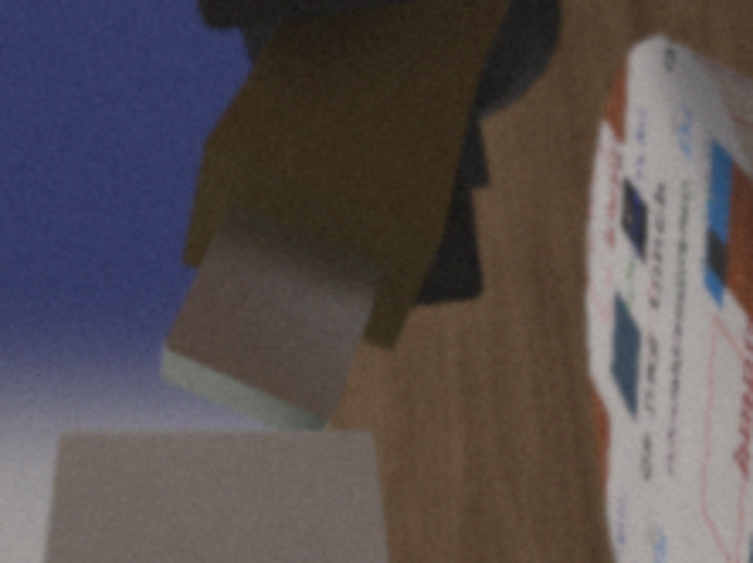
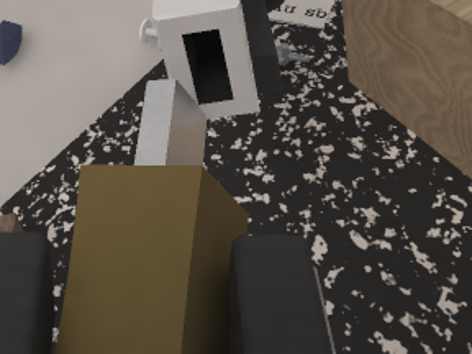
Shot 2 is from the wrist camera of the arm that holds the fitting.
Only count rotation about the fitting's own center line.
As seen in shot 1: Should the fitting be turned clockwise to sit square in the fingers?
no
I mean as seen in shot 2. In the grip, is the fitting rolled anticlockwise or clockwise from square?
anticlockwise
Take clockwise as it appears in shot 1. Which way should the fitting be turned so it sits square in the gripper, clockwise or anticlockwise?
anticlockwise
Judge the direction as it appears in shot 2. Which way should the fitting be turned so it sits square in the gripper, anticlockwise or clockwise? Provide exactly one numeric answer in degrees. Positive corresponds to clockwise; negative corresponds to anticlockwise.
25.0
